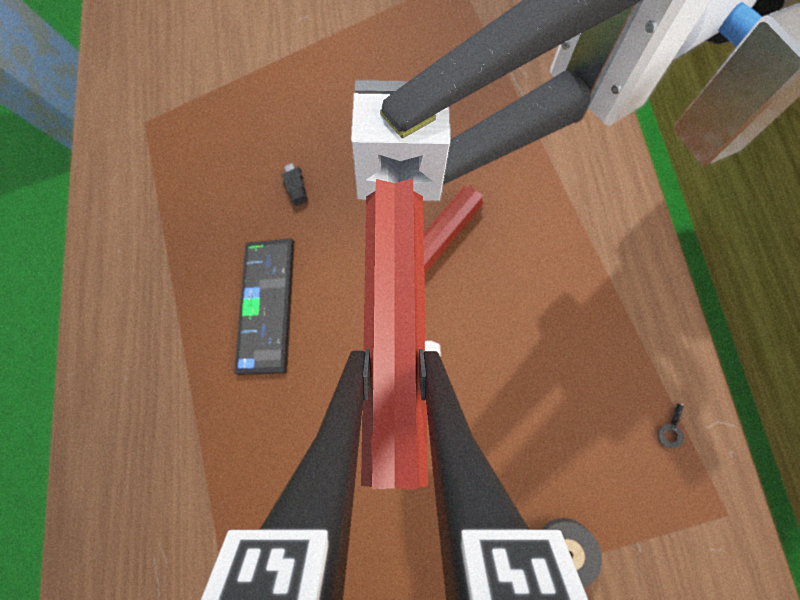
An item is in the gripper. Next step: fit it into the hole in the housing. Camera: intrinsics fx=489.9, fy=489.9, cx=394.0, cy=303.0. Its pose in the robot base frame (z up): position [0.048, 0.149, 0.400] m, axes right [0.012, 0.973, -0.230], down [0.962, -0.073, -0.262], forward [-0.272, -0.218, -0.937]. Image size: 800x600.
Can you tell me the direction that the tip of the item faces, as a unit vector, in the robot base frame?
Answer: [-1.00, 0.01, -0.01]
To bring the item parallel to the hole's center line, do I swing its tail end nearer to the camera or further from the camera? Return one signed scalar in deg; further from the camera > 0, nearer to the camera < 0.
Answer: -5.7
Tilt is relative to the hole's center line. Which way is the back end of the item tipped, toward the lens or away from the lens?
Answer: Away from the lens
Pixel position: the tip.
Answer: (394, 191)
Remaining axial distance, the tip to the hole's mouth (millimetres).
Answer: 9.7 mm
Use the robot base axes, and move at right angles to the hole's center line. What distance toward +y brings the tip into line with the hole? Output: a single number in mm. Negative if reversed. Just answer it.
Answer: 1.5
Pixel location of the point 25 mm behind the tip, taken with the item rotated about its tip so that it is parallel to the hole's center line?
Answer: (393, 247)
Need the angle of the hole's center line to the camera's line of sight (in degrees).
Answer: 53.2
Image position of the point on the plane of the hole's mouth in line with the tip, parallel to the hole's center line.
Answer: (394, 171)
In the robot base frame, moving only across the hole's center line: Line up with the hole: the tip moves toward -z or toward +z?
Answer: -z
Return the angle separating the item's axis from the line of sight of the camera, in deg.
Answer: 60.8
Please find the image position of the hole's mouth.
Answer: (399, 173)
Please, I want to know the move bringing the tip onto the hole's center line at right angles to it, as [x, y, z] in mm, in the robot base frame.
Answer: [0.2, 1.5, -2.2]
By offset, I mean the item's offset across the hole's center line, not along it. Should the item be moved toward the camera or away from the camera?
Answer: away from the camera
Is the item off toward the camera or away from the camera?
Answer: toward the camera
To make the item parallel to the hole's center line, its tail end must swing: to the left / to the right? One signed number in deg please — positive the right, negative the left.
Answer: -0.8
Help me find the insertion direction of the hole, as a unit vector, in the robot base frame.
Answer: [-0.99, 0.00, -0.11]
